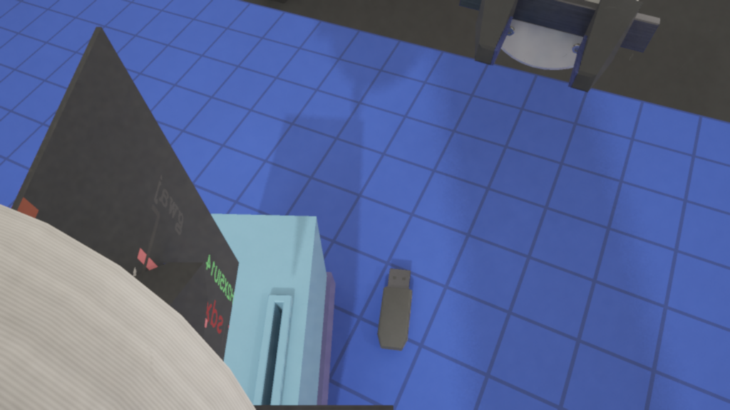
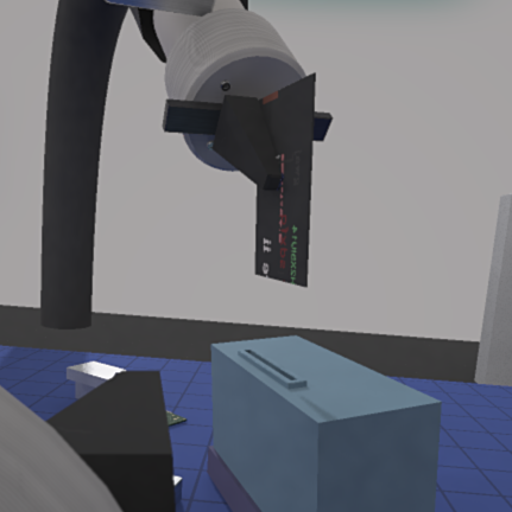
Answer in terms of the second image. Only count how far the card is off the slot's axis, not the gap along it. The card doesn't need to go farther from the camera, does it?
No, it doesn't.
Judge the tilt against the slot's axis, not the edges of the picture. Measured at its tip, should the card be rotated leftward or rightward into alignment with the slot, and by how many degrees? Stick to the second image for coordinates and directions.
Rightward, 2°
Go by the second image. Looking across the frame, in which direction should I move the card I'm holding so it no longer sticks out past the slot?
To the left.
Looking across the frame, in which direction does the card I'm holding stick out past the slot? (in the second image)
To the right.
